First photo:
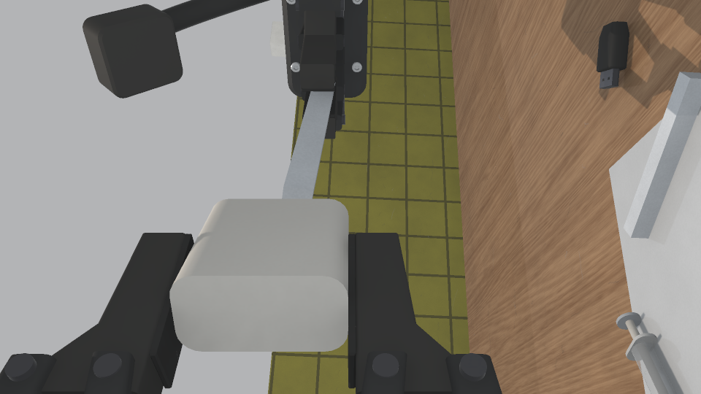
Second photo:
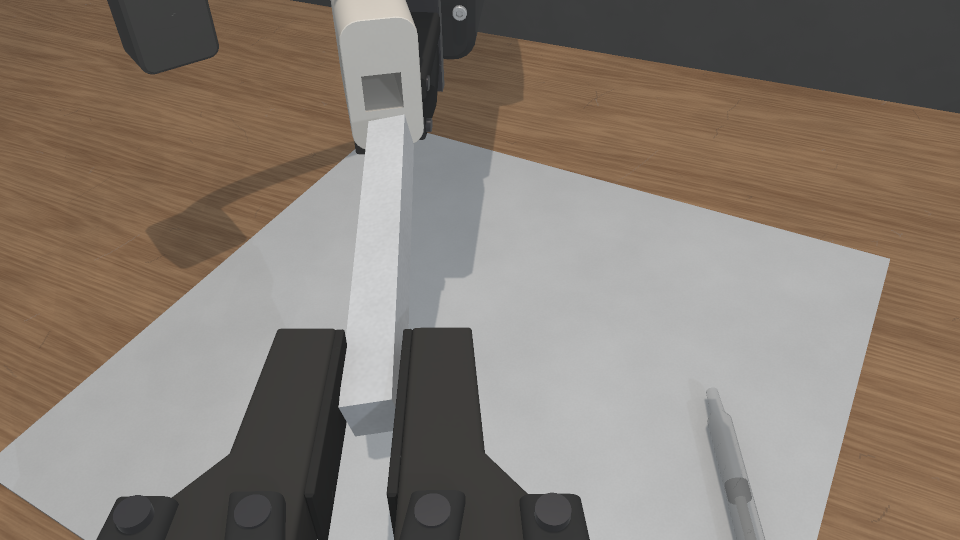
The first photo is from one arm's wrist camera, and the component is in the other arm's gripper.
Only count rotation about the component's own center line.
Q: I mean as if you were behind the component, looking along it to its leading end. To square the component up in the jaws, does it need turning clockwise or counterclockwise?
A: clockwise

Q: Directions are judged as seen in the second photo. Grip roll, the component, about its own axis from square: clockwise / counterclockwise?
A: counterclockwise
